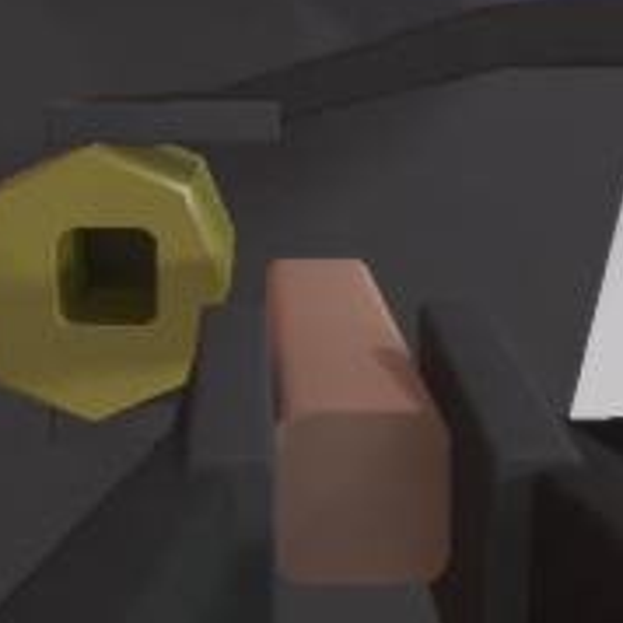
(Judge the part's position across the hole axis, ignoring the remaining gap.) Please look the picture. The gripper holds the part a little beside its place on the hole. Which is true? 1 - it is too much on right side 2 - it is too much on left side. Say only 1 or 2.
1

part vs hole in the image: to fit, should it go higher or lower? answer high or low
high

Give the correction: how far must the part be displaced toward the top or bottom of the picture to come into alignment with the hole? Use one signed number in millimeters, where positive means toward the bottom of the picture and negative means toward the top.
-3 mm
